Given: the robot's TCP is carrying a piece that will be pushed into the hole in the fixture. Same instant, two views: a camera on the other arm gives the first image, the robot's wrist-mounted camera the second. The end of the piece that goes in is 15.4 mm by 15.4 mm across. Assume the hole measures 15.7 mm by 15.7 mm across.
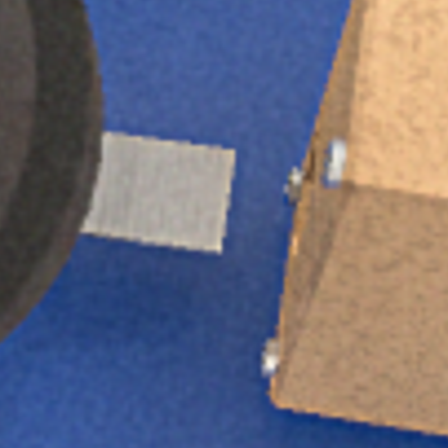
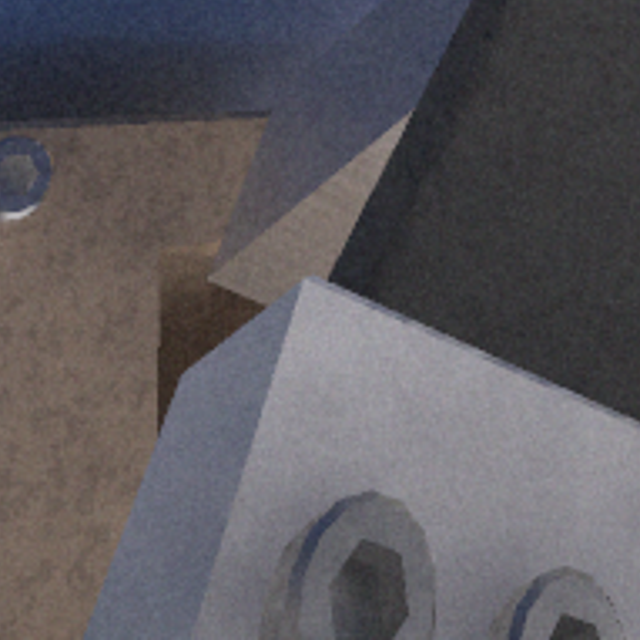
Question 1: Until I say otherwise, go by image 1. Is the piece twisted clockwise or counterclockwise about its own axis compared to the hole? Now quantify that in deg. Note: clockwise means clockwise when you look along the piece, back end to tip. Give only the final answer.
clockwise, 26.6 degrees
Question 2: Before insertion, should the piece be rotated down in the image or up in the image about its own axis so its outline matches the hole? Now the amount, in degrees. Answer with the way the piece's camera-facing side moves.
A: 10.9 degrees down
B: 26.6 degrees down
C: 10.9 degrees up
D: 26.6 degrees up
D
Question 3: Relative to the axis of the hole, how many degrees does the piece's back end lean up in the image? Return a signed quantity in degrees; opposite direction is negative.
-1.2
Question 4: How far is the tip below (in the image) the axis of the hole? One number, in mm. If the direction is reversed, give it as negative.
2.5
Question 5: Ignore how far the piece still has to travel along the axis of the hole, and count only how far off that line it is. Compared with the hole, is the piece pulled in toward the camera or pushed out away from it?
Pushed out
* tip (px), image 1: [226, 203]
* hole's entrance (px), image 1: [305, 199]
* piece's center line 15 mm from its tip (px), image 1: [129, 189]
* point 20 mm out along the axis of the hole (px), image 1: [173, 178]
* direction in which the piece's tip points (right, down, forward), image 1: [0.99, 0.15, -0.07]
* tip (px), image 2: [322, 216]
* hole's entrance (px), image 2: [248, 341]
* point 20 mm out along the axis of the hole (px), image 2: [388, 239]
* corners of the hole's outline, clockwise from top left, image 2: [159, 249], [323, 228], [337, 433], [156, 481]
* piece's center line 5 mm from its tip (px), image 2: [355, 189]
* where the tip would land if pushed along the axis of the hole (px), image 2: [247, 273]
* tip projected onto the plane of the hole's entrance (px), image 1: [300, 215]
